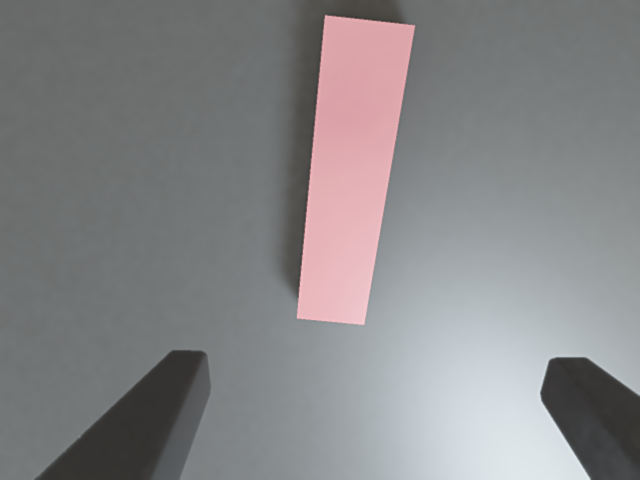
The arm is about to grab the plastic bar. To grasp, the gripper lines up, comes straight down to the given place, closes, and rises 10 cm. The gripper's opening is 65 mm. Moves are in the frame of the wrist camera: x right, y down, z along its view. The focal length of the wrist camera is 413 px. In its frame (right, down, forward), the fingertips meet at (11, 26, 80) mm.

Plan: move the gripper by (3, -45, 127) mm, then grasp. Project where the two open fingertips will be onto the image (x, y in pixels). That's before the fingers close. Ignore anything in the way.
(282, 202) and (412, 203)

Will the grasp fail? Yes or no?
Yes

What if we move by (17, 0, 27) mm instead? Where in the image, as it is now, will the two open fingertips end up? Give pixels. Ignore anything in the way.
(301, 337) and (551, 342)

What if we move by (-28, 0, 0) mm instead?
(67, 371) and (401, 377)

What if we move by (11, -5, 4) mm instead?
(267, 341) and (585, 347)

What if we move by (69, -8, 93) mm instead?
(431, 282) and (587, 285)

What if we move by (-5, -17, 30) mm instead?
(220, 273) and (463, 276)

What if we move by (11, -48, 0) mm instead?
(265, 125) and (600, 128)

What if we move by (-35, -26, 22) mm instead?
(93, 237) and (355, 240)
